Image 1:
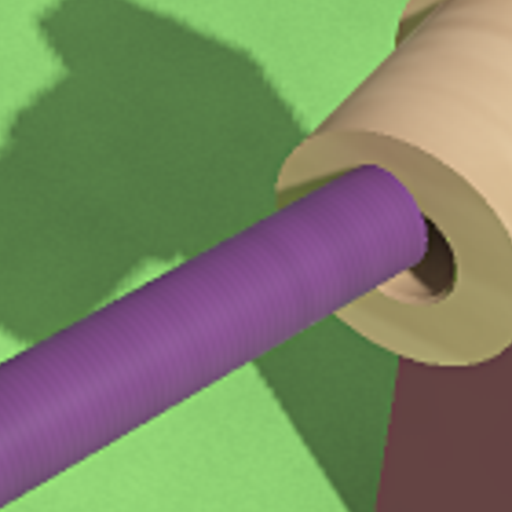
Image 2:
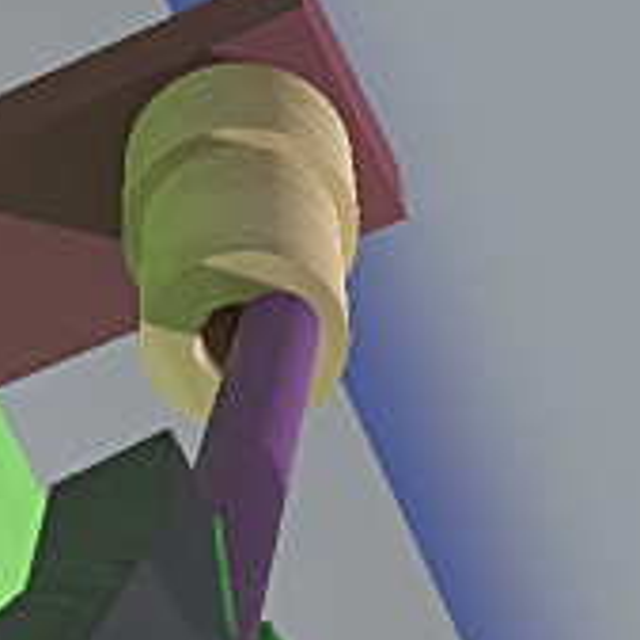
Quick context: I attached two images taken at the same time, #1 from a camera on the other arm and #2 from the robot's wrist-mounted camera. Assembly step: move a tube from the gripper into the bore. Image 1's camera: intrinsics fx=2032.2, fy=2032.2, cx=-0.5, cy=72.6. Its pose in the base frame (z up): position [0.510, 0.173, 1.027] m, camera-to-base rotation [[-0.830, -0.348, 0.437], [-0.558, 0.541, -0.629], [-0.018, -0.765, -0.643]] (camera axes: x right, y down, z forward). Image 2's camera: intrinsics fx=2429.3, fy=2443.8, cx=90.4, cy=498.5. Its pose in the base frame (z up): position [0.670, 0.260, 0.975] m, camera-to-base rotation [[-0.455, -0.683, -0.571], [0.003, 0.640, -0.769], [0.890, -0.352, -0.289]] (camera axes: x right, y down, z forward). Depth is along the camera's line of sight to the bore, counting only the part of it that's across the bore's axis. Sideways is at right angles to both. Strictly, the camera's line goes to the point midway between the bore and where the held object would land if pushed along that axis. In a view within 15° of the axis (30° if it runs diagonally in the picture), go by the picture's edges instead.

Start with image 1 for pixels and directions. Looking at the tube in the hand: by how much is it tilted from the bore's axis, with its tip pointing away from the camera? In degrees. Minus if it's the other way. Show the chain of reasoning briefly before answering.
If it were straight, the tube would be seen about 49° from end-on
It's seen about 56° from end-on
Its tail end leans 56 - 49 = 7° further from the camera, so its tip points nearer to the camera
Answer: -7
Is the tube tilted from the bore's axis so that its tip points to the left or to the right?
Right
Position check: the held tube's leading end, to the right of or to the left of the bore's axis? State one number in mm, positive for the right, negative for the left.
-2.1
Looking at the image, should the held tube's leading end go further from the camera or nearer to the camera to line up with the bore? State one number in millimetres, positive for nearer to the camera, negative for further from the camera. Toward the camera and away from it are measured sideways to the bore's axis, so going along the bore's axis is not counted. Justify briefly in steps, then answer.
Image 1: tip at (386, 215), bore at (396, 250)
Image 2: tip at (279, 330), bore at (243, 343)
Let g be the gap along the axis, d the offset away from image 1's camera, and s the offset to the right in image 1
s ≈ -2.1 mm
In image 1 it looks -1.3 mm out along the axis: 0.76 g + 0.65 d + 0.01 s = -1.3
In image 2 it looks 3.3 mm across the axis (right is positive): -1.0 d = 3.3
Solving: g = 1.1 mm, d = -3.3 mm
Answer: -3.3
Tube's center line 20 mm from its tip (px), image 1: (156, 346)
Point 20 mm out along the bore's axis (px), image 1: (236, 428)
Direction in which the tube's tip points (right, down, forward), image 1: [0.81, -0.38, 0.44]
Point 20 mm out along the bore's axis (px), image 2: (248, 467)
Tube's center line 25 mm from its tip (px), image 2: (255, 420)
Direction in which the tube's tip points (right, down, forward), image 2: [0.15, -0.36, 0.92]
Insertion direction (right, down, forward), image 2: [0.03, -0.58, 0.81]
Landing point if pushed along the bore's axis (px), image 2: (279, 323)
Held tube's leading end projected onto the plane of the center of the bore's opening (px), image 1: (395, 205)
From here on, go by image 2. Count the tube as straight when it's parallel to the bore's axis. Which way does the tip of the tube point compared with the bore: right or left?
Right
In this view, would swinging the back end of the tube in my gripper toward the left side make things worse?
Yes
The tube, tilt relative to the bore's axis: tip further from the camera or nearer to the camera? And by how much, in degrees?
15 deg further
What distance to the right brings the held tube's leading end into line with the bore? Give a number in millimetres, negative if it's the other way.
-3.4
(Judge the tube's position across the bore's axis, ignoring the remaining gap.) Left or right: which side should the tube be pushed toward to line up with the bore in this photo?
left
